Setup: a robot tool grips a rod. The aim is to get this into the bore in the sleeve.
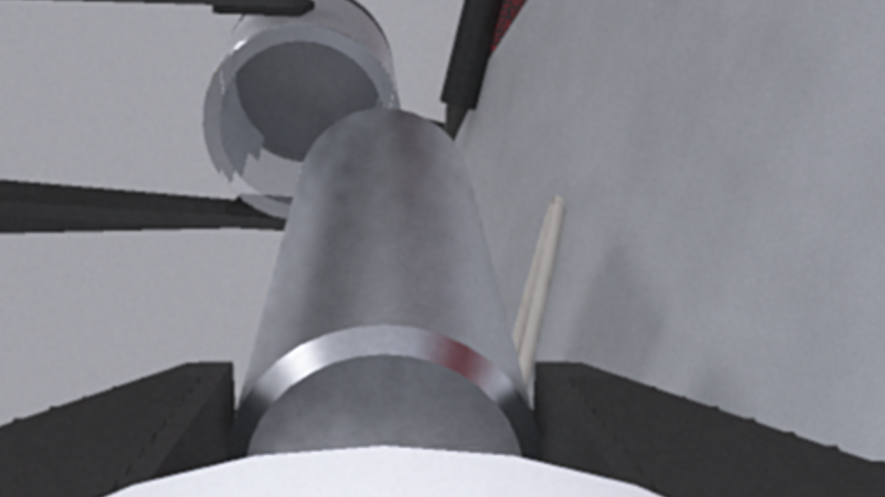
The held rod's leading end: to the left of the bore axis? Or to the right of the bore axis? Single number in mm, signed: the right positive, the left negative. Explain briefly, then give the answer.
Tip at (384, 192), bore at (302, 126)
Gap along the axis ≈ 25.1 mm
Pushed straight in, it lands at (380, 153)
Its miss has a component of 78.3 px to the right
Scale that way ≈ 5.19 px/mm
Offset = 78.3 / 5.19 = 15.1 mm
Answer: 15.1

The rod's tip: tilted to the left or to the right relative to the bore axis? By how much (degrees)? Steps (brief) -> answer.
Tip at (384, 192)
50 mm back along its center line: (384, 287)
If it were straight, that would be at (394, 304)
The difference has a component of 11.0 px to the left
At about 7.29 px/mm, that's 11.0 / 7.29 = 1.5 mm
Its tail end leans asin(1.5 / 50) = 2° that way, so its tip points to the right
Answer: right, 2°

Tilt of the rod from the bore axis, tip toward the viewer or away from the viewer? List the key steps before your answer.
If it were straight, the rod would be seen about 18° from end-on
It's seen about 15° from end-on
Its tail end leans 18 - 15 = 3° toward the viewer, so its tip points away from the viewer
Answer: away

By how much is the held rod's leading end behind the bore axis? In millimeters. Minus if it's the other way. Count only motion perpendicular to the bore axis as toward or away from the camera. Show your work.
Tip at (384, 192), bore at (302, 126)
Gap along the axis ≈ 25.1 mm
Pushed straight in, it lands at (380, 153)
Its miss has a component of 25.2 px away from the viewer
Scale that way ≈ 5.13 px/mm
Offset = 25.2 / 5.13 = 4.9 mm
Answer: 4.9
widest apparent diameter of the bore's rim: 168 px
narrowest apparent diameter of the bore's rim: 162 px
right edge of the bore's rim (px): (385, 127)
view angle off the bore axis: 15°
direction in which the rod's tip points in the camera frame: [0.00, -0.42, 0.91]
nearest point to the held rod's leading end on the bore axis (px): (297, 163)
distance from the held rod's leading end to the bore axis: 15.9 mm
